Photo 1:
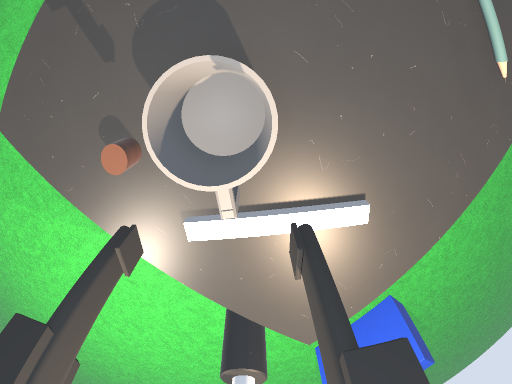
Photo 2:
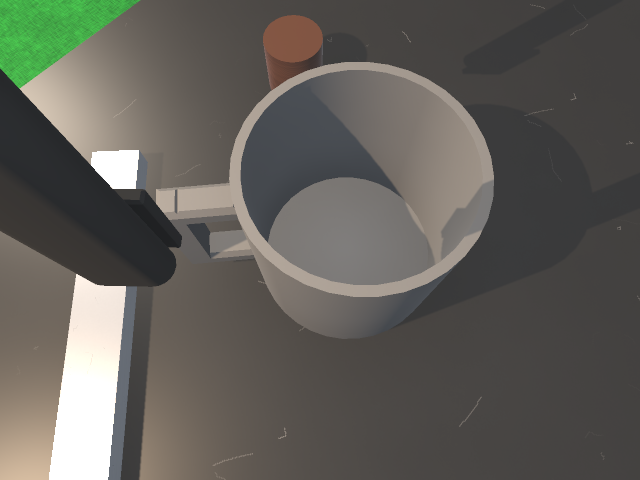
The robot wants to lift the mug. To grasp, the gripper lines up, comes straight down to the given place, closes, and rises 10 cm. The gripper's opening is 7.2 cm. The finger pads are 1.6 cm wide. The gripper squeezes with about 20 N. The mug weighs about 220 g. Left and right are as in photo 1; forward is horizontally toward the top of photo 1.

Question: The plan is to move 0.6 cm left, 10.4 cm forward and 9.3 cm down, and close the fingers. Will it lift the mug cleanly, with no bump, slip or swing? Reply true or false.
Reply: false

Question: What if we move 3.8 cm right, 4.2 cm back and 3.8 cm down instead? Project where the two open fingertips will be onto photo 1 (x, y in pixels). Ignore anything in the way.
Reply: (227, 261) and (331, 257)

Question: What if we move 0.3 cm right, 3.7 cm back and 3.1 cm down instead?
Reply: (174, 260) and (283, 259)

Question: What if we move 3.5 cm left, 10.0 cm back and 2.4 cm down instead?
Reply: (145, 320) and (230, 326)

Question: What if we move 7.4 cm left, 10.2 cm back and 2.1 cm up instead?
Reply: (86, 354) and (169, 373)
